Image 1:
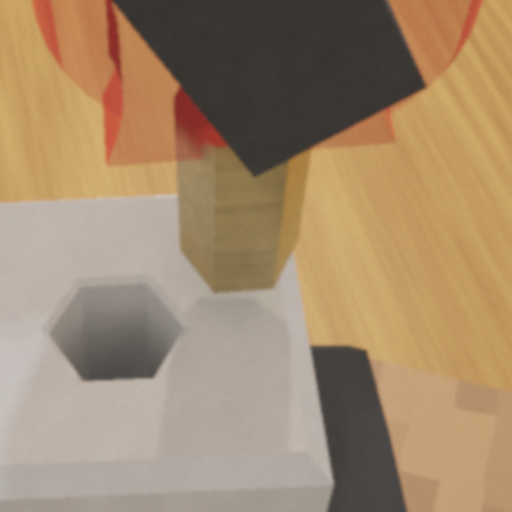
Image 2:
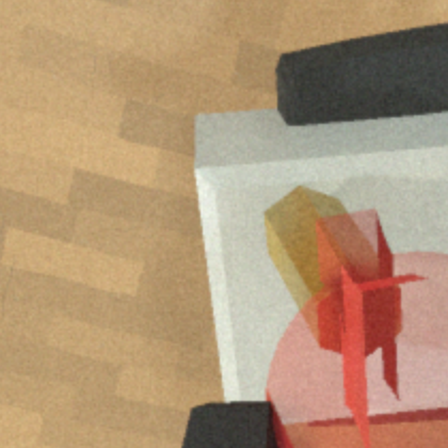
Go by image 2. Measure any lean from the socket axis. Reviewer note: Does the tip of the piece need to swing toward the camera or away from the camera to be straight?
The tip needs to swing 4° away from the camera.
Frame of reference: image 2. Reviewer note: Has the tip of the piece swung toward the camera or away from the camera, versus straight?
The tip has swung 4° toward the camera.
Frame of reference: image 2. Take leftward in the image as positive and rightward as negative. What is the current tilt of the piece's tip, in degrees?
11°
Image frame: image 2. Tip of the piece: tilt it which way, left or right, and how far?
11° to the right
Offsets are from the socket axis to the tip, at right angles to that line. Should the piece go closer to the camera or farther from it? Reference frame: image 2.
Farther
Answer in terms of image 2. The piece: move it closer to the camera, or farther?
Farther
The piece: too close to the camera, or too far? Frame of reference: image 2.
Too close
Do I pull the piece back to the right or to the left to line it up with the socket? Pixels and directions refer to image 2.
right
